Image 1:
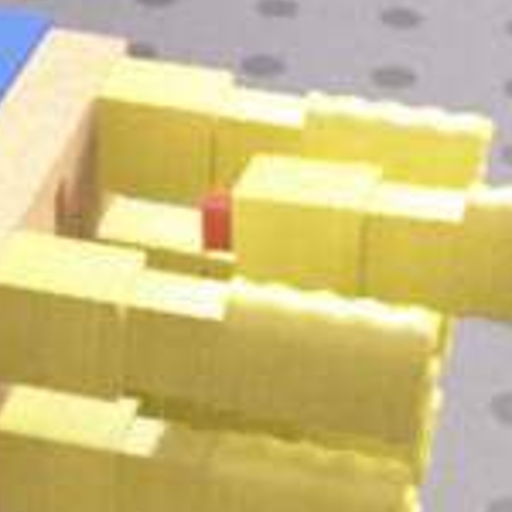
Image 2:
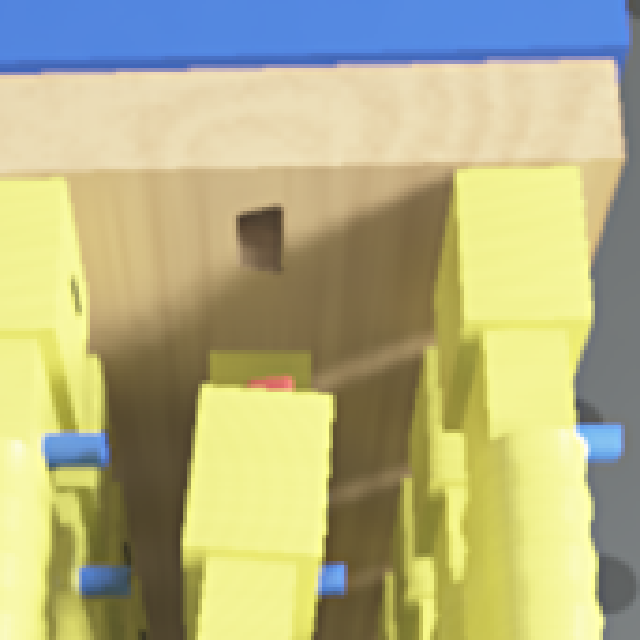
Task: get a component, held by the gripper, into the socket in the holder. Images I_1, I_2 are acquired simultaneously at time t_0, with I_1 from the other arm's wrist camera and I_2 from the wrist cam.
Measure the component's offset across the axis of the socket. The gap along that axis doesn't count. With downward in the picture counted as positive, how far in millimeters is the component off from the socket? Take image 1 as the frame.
-2 mm
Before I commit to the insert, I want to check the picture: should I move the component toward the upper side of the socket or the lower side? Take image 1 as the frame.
Move it toward the lower side in the picture.
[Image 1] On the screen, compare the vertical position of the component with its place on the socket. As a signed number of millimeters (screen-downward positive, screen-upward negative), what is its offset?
-2 mm
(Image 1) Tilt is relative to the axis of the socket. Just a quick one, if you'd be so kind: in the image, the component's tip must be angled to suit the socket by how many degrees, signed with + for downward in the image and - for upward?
-3°
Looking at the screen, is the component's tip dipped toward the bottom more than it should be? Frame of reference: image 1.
Yes
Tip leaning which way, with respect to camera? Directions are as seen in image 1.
Away from the camera.
